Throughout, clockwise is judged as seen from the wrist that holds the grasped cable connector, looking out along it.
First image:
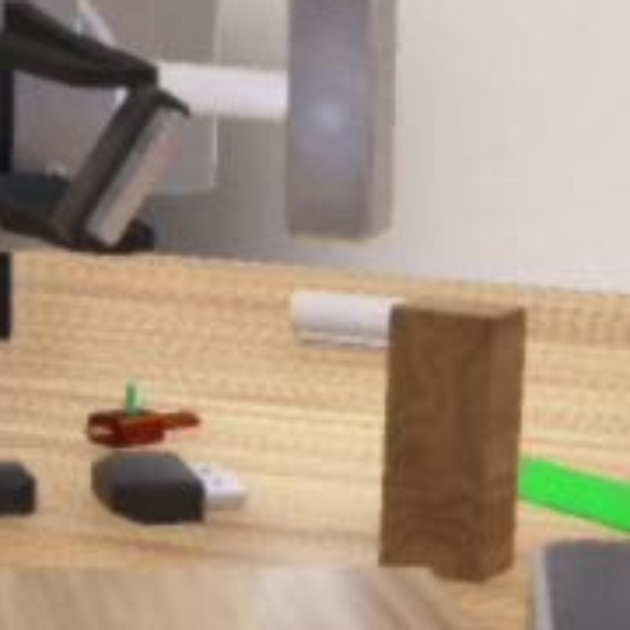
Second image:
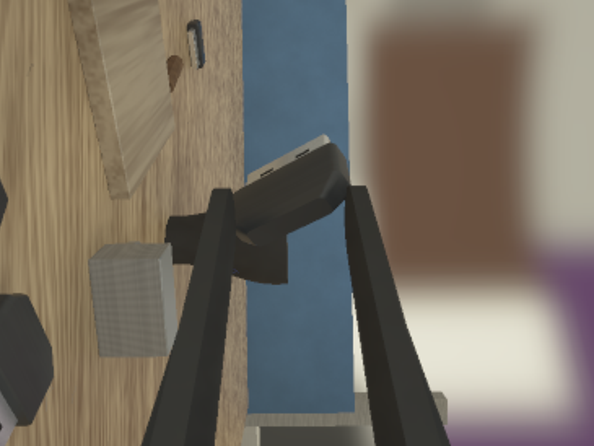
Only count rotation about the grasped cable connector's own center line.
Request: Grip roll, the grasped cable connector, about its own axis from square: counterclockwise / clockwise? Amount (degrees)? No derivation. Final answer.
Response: Counterclockwise, 31.6°

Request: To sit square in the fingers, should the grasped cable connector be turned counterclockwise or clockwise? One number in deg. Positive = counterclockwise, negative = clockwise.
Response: -31.6
